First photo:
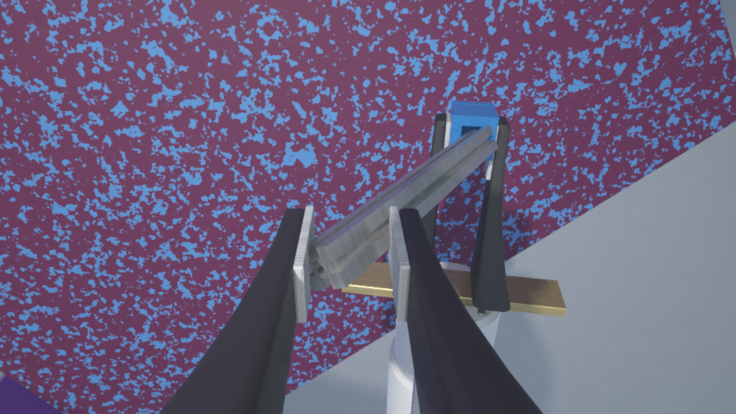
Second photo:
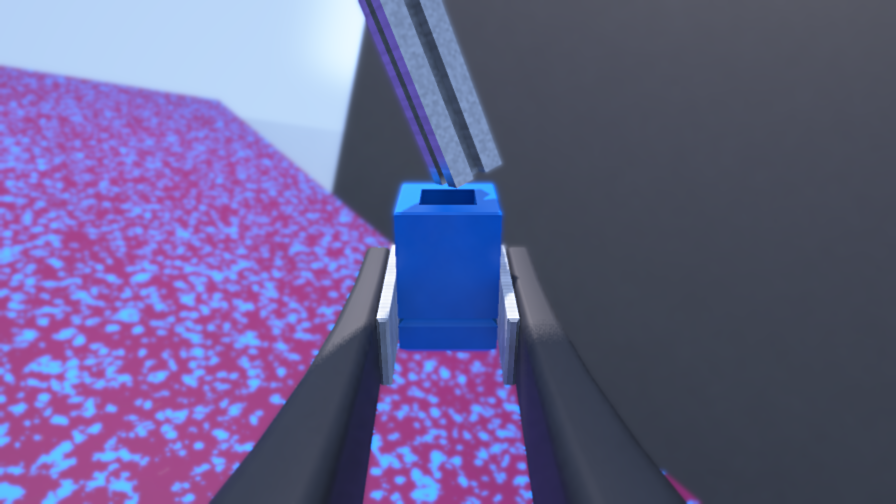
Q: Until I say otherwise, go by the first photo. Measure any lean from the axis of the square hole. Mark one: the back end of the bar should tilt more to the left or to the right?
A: right
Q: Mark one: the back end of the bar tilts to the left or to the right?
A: left
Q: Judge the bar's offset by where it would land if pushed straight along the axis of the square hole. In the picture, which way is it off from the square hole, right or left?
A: right
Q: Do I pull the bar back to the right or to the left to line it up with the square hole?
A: left
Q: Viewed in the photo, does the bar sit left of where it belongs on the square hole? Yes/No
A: No
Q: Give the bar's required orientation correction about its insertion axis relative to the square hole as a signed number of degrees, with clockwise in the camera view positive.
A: 26°
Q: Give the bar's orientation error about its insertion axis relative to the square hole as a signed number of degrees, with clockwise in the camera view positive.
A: -26°
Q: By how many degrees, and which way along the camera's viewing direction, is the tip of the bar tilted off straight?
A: 8° away from the camera
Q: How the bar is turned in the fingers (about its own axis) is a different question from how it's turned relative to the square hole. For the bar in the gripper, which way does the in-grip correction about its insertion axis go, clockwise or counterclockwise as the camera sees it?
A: clockwise
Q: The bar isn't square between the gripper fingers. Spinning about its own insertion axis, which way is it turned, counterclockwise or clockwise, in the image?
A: counterclockwise
